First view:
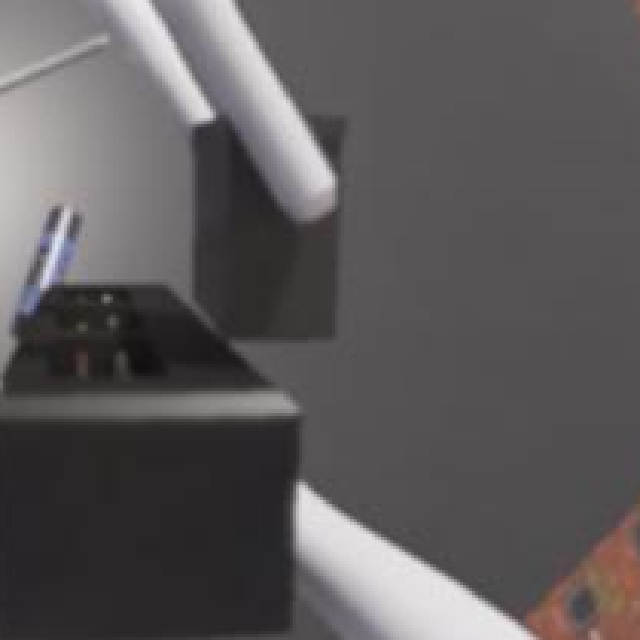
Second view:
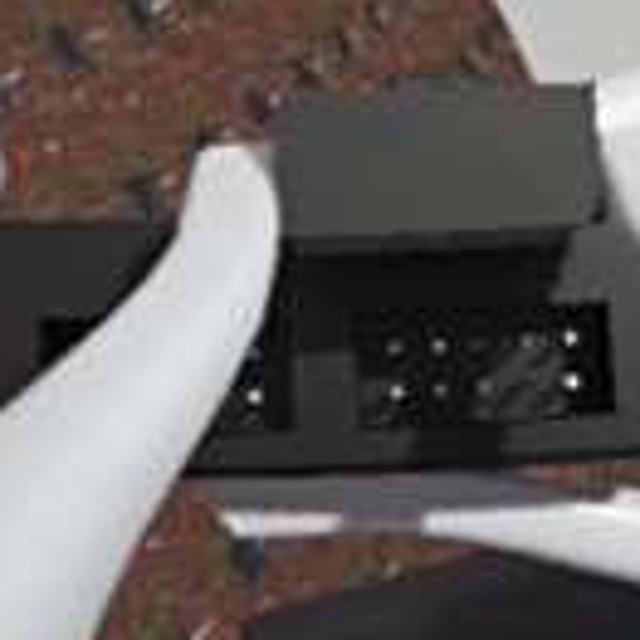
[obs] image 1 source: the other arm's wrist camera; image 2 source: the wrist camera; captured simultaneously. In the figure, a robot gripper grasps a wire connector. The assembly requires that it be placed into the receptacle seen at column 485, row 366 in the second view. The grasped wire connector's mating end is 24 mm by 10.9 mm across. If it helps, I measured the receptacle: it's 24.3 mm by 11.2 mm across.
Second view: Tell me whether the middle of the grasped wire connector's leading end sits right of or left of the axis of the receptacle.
left
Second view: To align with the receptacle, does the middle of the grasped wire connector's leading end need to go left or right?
right
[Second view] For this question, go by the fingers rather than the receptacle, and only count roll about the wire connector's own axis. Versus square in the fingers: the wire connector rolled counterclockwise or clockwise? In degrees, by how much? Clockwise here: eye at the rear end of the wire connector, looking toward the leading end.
0°
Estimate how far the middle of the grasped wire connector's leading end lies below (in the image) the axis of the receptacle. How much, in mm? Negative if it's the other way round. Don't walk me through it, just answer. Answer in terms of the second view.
-16
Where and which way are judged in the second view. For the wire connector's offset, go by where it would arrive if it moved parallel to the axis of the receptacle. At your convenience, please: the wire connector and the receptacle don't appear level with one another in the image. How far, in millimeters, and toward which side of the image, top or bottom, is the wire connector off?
Toward the top, 16 mm
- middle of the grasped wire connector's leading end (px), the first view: [255, 319]
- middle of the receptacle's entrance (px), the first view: [103, 354]
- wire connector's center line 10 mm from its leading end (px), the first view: [258, 227]
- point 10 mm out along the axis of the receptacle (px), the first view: [103, 255]
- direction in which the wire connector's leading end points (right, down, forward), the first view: [-0.02, 0.99, 0.11]
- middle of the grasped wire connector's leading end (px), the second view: [421, 192]
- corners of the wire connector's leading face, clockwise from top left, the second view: [290, 138], [544, 129], [552, 243], [294, 254]
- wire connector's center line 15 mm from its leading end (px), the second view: [434, 170]
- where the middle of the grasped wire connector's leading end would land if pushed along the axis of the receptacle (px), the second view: [420, 195]
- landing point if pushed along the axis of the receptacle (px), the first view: [255, 344]
